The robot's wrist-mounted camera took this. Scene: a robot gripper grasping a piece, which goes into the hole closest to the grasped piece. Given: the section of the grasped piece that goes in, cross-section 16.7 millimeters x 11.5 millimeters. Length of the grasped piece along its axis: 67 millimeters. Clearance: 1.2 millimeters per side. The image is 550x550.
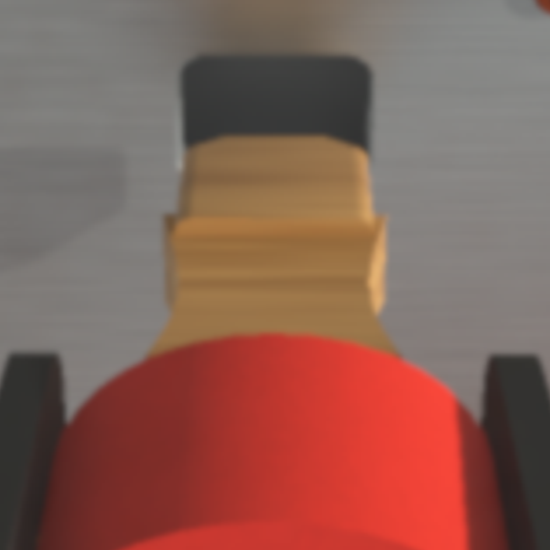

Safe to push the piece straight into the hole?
Yes. It's lined up and straight, so slide it straight in.
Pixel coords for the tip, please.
[274, 170]
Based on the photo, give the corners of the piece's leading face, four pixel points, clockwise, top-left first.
[218, 136], [331, 136], [329, 204], [219, 204]
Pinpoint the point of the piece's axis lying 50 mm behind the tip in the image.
[272, 507]
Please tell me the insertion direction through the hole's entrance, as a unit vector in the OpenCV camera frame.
[0.01, -0.48, 0.87]
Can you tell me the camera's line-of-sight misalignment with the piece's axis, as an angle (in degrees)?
28 deg
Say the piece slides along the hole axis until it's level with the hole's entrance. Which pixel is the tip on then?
[274, 121]
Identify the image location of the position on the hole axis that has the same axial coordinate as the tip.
[274, 170]
